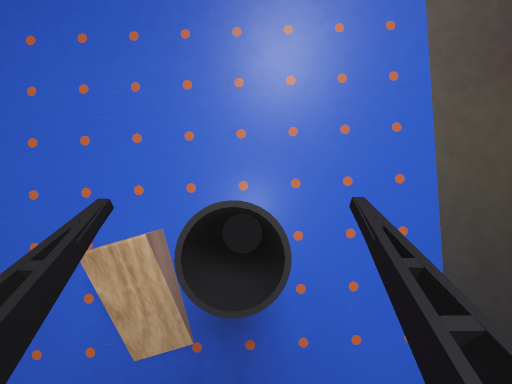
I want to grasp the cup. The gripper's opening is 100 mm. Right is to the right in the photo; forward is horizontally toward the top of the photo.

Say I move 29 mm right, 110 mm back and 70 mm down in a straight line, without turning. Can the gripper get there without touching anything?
Yes
